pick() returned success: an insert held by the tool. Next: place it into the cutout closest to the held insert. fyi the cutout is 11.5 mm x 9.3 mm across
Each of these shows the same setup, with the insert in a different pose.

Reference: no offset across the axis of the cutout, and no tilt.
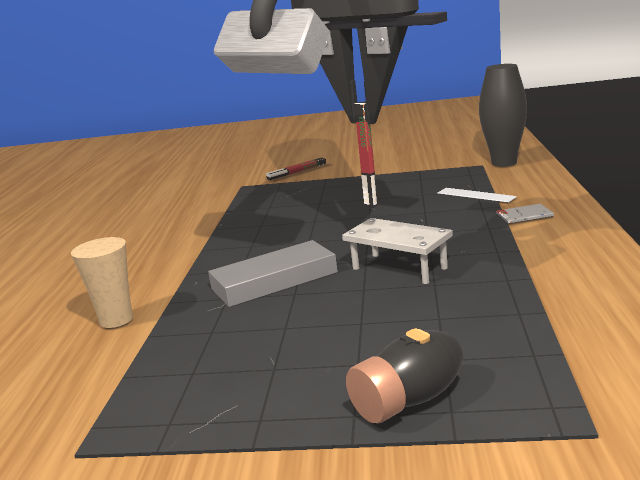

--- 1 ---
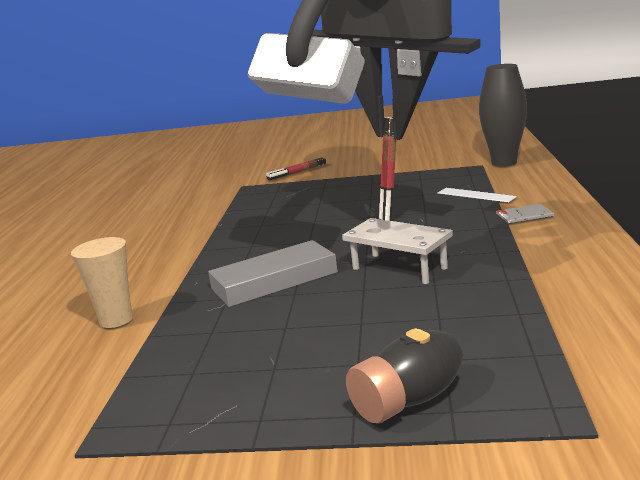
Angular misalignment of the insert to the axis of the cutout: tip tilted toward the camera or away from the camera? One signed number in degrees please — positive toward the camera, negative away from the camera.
7
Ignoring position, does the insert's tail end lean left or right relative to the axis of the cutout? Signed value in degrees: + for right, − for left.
8
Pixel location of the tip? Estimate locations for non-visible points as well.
(385, 219)

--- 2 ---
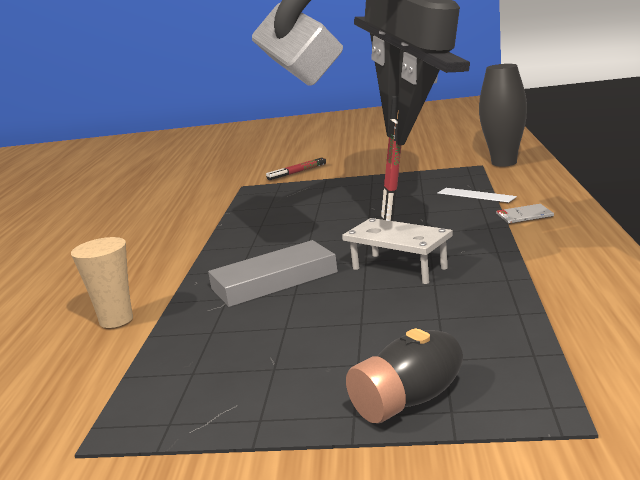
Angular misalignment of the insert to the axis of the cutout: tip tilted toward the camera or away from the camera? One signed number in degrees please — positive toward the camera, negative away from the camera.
-6
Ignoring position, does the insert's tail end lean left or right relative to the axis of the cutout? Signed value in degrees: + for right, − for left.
10
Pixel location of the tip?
(387, 217)

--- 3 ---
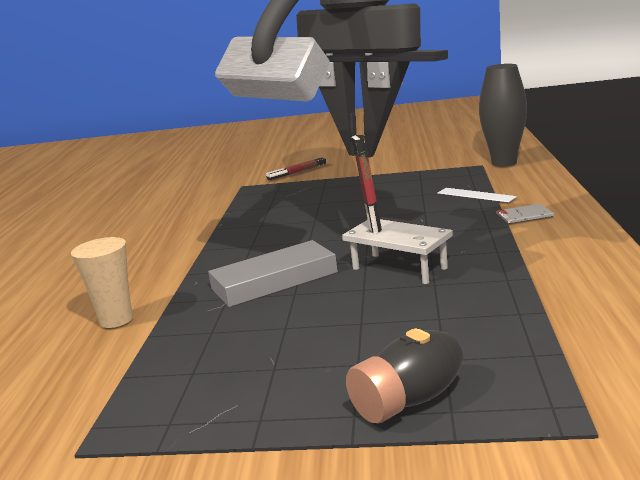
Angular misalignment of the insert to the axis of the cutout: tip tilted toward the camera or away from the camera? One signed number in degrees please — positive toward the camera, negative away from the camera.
-6
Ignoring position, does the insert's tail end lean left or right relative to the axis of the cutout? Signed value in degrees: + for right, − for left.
-5
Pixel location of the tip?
(375, 230)

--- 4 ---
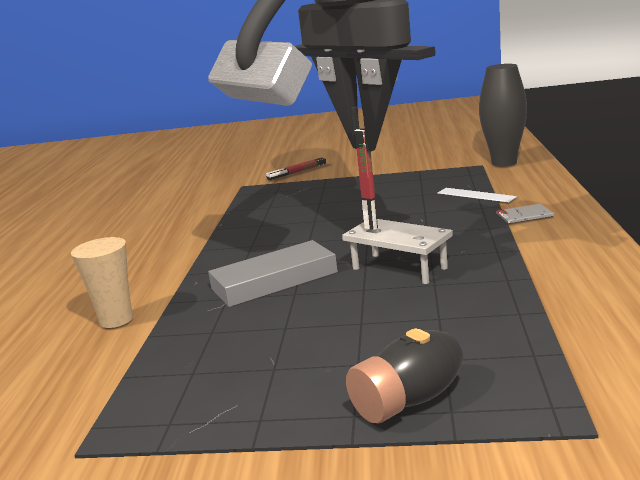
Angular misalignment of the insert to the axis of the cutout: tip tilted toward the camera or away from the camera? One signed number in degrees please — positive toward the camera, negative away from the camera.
0
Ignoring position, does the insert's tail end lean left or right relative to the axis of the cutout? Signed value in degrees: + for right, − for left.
0
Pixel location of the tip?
(371, 227)

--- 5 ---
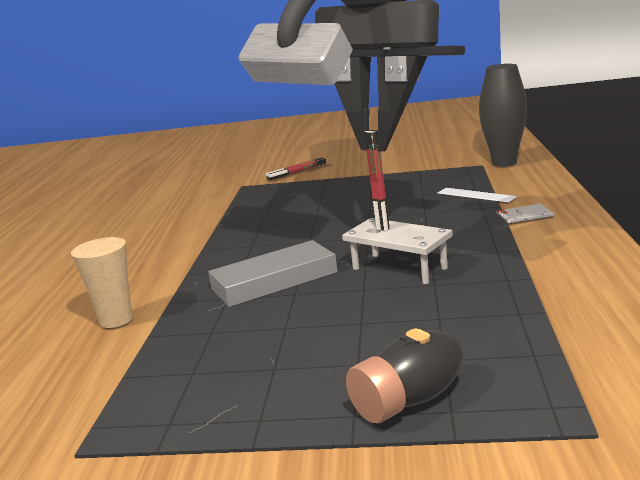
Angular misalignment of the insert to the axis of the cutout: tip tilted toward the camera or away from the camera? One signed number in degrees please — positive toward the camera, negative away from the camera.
2
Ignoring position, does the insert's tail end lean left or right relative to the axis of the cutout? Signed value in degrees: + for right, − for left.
-2
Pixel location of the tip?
(383, 228)

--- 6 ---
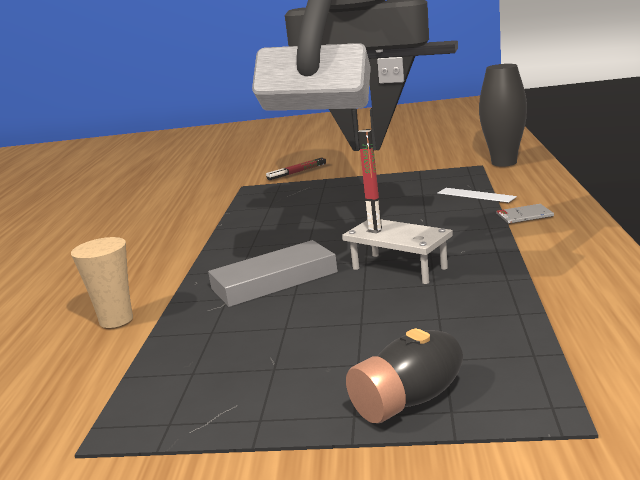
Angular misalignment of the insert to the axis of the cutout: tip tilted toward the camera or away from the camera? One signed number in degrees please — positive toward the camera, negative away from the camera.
2
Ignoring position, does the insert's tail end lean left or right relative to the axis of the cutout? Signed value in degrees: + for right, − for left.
-1
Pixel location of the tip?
(375, 228)

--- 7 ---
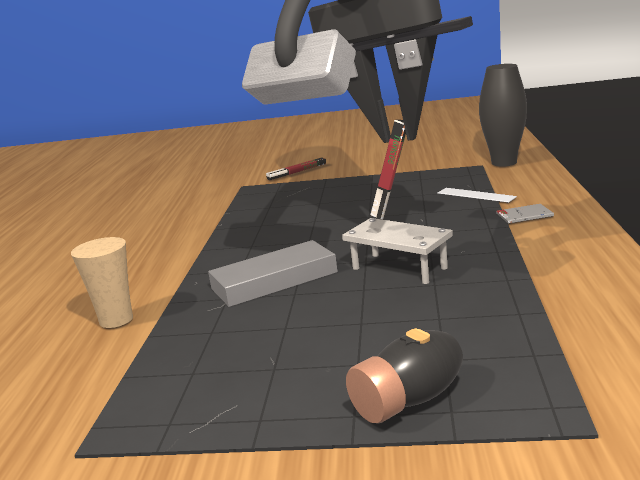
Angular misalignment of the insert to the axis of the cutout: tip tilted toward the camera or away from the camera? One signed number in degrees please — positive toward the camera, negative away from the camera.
-8
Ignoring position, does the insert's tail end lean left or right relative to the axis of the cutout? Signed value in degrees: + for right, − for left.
18
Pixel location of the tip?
(377, 215)
